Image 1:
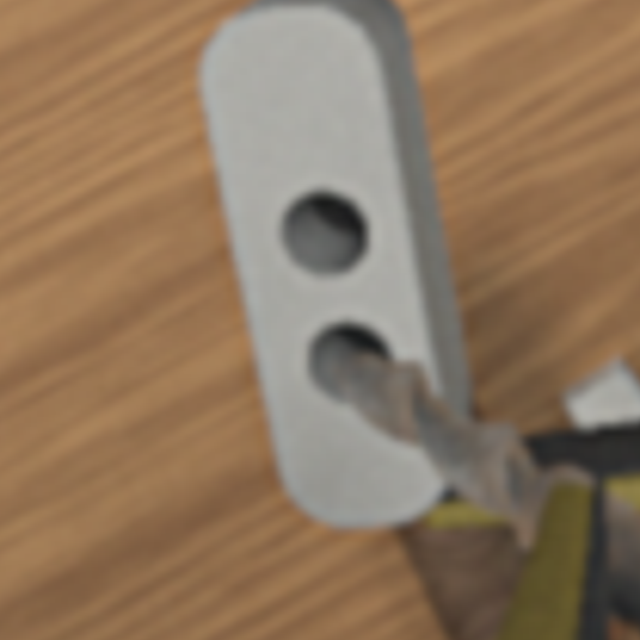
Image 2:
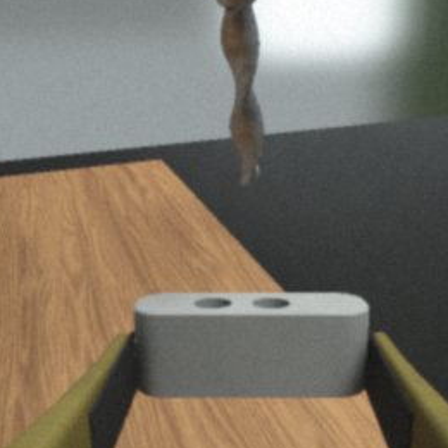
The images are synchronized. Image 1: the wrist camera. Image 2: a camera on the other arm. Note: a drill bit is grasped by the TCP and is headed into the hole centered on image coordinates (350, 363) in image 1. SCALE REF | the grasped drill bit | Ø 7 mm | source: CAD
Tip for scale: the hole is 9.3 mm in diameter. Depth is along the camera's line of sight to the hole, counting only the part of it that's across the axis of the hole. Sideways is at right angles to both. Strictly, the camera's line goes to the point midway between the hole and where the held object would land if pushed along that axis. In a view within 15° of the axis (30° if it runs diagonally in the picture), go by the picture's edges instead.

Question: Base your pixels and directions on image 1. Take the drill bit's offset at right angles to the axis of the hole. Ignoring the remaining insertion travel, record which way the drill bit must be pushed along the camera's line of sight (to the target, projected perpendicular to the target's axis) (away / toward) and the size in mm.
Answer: Away, 12 mm
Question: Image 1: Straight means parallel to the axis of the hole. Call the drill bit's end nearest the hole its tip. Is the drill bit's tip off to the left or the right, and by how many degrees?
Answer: The left, 28°
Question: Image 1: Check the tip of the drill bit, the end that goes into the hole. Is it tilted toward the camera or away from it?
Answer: Away from it
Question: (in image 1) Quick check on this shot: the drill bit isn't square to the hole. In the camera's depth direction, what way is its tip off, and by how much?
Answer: Away from the camera, 16°
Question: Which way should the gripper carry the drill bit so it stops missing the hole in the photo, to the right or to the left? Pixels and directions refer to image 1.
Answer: It should carry it to the left.
